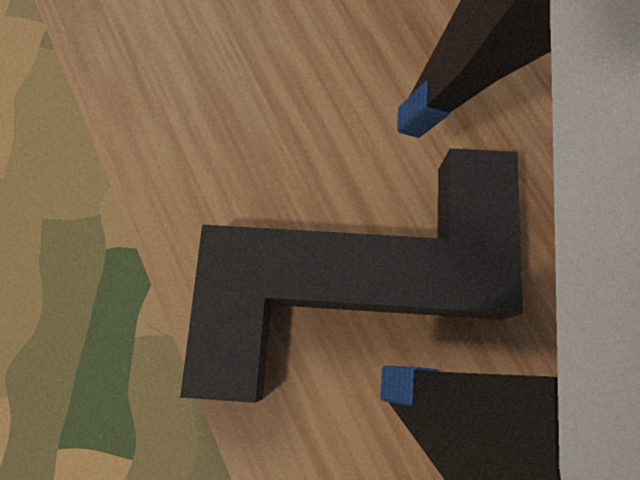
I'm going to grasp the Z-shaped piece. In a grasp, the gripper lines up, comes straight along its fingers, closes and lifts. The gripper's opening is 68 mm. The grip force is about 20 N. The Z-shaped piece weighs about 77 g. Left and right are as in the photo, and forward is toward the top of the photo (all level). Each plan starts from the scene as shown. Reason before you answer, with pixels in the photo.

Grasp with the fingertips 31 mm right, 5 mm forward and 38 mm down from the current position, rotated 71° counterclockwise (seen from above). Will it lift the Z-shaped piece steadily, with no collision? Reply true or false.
Open fingertips: (384, 221) and (562, 296)
Their height above the table: 9 mm
Way in: clear.
The fingers overlap it by 13 mm from their tips.
Width at the pads: 31 mm
Once gripped, the pads press on it about 20° from head-on.
Weight: about 77 g
Center of mass: (356, 273)
The pads can hold that.
Answer: true

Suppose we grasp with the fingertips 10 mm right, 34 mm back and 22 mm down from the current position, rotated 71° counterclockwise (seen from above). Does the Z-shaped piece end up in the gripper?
Open fingertips: (329, 321) and (533, 414)
Their height above the table: 26 mm
Way in: clear.
Between the pads: nothing. They close 14 mm to the side of it.
Answer: No

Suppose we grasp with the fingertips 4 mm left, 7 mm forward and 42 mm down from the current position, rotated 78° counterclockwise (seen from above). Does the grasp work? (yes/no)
Open fingertips: (287, 226) and (464, 280)
Their height above the table: 6 mm
Way in: a finger hits the Z-shaped piece at (505, 254).
Answer: no

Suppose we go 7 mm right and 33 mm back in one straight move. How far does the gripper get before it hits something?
Path of the gripper's tip: (402, 244) to (433, 362)
Height above the table: 47 mm to 47 mm
Nothing is in the way.
Answer: All the way

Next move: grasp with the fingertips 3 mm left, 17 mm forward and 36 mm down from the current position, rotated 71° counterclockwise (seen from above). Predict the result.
Open fingertips: (293, 185) and (467, 259)
Their height above the table: 12 mm
Way in: a finger hits the Z-shaped piece at (489, 241).
Answer: A finger hits the Z-shaped piece on the way in.

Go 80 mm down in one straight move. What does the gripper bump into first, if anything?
Path of the gripper's tip: (402, 244) to (376, 288)
Height above the table: 47 mm to -33 mm
After 47 mm, a finger hits the table at (399, 172).
Answer: The table
